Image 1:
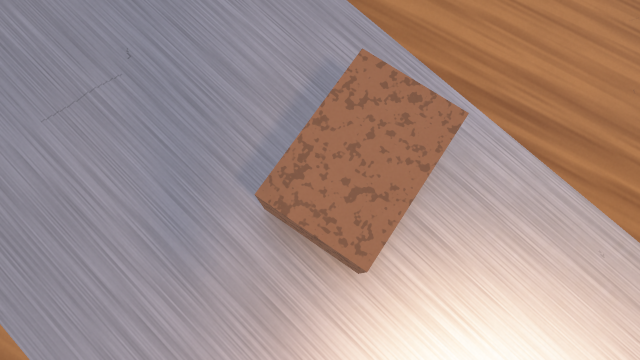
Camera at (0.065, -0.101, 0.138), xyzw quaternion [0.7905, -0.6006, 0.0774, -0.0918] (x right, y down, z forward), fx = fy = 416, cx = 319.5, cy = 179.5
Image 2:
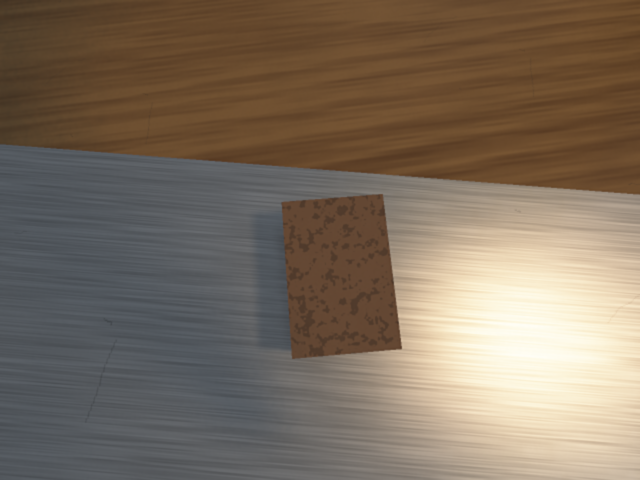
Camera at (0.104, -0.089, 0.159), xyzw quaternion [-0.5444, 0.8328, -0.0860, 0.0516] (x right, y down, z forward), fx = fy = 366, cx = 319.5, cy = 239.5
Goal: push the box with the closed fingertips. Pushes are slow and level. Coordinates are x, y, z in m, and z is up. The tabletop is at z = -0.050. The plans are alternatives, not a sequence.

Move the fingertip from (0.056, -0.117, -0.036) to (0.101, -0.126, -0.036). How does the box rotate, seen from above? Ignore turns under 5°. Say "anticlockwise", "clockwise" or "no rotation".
anticlockwise

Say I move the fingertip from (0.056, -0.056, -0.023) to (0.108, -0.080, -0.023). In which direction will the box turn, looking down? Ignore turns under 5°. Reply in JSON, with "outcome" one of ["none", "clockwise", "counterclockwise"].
{"outcome": "clockwise"}

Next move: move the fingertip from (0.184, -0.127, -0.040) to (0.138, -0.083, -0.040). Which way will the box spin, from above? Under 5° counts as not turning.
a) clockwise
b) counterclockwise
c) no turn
b
